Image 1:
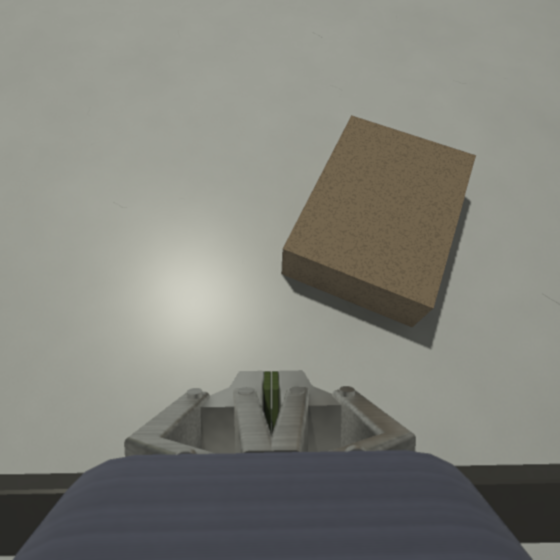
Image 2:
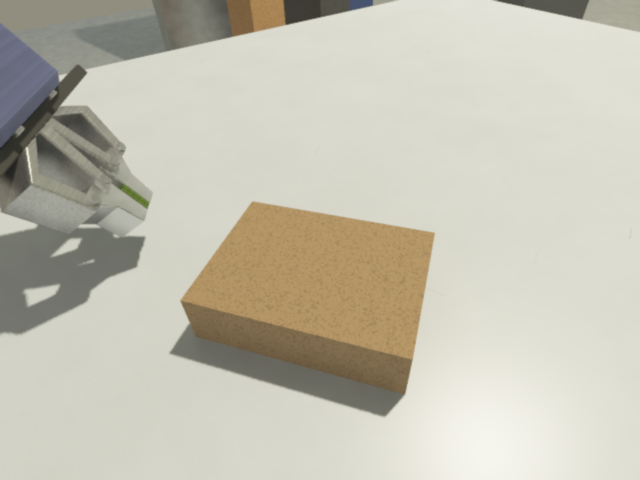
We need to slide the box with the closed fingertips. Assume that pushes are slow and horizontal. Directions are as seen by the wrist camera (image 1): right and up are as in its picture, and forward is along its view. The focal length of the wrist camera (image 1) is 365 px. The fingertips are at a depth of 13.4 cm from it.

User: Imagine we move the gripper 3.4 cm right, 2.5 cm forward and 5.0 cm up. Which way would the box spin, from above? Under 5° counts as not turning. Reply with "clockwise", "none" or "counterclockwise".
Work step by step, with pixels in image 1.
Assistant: The push goes from (271, 392) to (350, 259).
In image 1, it goes mostly up.
The center of mass is at (379, 214). Projected to the push's height, it's at (383, 204).
The push's line passes through the center of mass.
Pushing up, through the center of mass, slides it with almost no turn.
Answer: none
